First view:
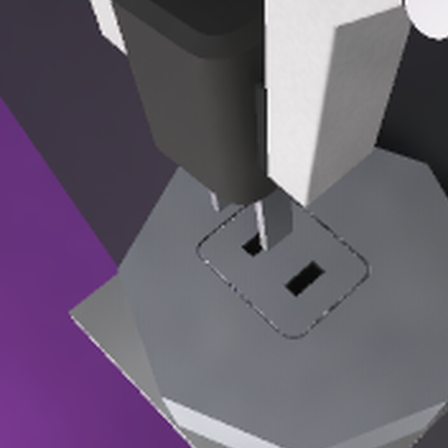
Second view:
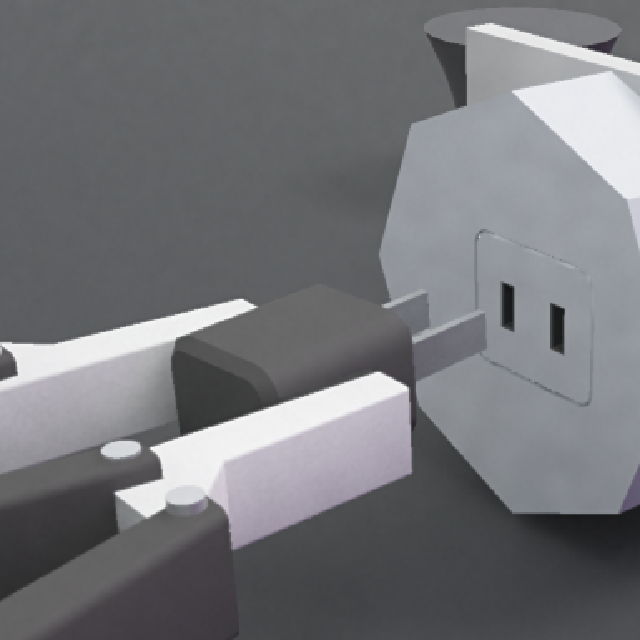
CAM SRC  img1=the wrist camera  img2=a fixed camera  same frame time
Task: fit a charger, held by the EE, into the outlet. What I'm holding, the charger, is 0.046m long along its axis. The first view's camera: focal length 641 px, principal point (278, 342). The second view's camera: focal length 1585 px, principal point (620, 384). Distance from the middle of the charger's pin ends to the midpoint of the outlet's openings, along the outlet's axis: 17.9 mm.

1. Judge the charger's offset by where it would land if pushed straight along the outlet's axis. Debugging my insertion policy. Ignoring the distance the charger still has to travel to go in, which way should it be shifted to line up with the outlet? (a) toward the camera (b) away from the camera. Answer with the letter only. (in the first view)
b
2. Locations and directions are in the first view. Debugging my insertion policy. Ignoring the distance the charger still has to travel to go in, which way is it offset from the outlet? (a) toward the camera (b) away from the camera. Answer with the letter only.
a
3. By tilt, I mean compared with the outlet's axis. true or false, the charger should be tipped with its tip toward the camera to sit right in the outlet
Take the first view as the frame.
false
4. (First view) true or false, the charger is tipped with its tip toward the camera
true
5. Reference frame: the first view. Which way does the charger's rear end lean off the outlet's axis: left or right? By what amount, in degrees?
left, 3 degrees
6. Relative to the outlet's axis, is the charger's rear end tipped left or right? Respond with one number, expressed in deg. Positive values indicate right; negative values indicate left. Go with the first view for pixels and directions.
-3
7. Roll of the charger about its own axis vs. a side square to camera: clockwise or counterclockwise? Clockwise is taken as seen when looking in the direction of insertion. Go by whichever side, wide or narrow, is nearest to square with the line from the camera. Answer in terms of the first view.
counterclockwise
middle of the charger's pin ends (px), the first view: (253, 220)
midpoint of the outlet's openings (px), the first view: (283, 259)
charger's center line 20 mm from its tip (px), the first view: (240, 137)
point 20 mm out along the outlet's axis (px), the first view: (283, 204)
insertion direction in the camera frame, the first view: [0.00, 0.37, 0.93]
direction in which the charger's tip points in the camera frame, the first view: [0.06, 0.47, 0.88]
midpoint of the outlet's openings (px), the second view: (532, 317)
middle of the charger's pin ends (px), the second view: (455, 318)
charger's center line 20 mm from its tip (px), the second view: (360, 359)
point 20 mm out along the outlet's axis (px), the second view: (436, 348)
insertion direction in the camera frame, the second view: [0.73, -0.27, 0.63]
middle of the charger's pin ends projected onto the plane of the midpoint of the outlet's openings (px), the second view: (541, 291)
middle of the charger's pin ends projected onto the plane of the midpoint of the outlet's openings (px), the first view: (256, 268)
